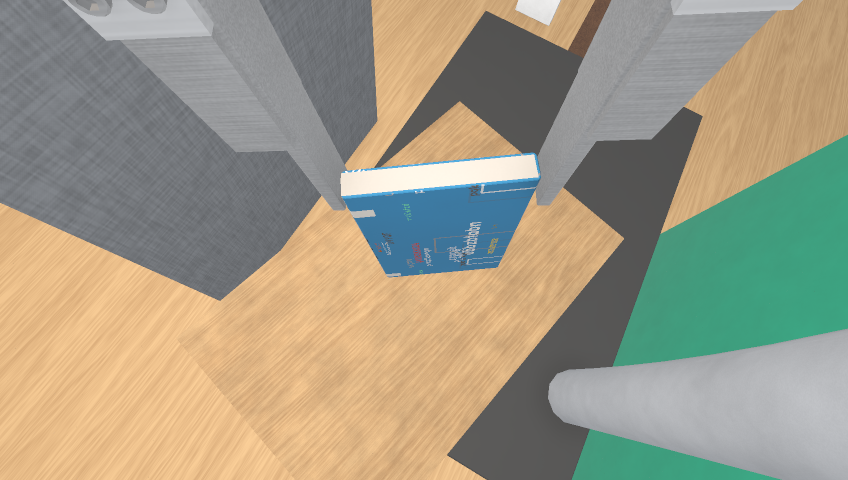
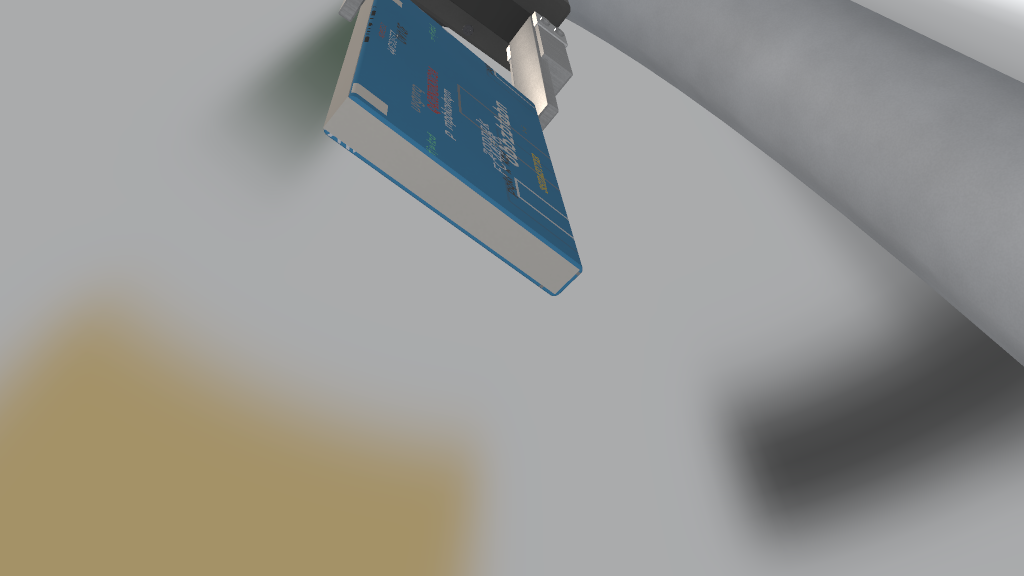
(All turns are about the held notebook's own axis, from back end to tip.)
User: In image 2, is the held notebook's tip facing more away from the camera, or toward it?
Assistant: toward

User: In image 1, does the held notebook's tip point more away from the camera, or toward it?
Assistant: away

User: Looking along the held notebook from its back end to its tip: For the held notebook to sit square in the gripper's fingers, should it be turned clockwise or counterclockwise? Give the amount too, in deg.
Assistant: 4° clockwise
